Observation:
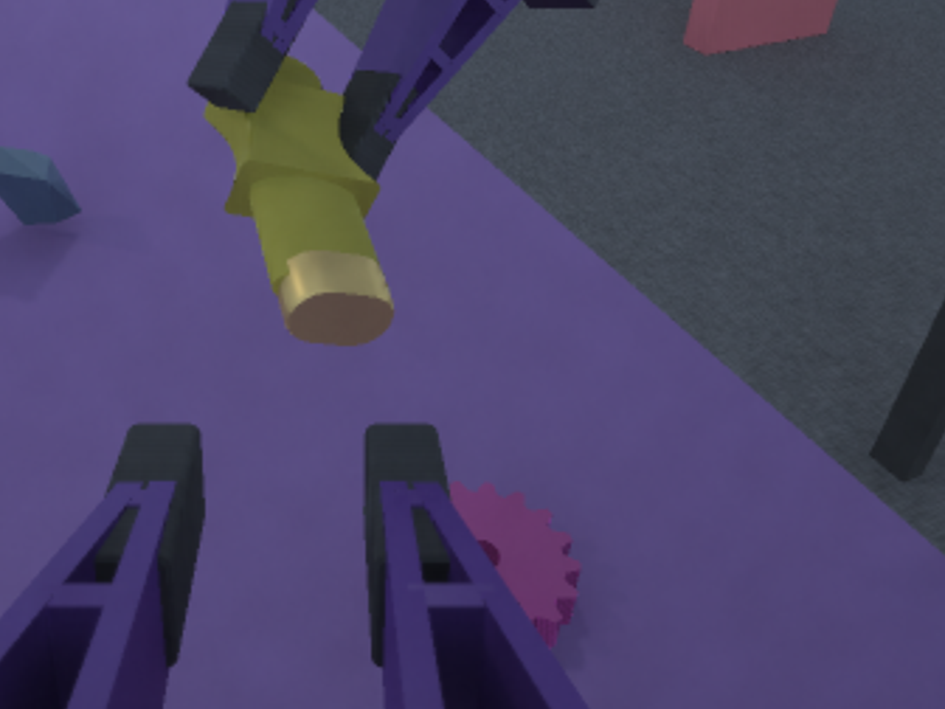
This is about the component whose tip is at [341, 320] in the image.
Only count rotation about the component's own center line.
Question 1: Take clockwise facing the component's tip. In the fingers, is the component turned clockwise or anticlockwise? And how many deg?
anticlockwise, 25.7°
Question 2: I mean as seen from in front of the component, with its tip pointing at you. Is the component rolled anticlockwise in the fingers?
yes
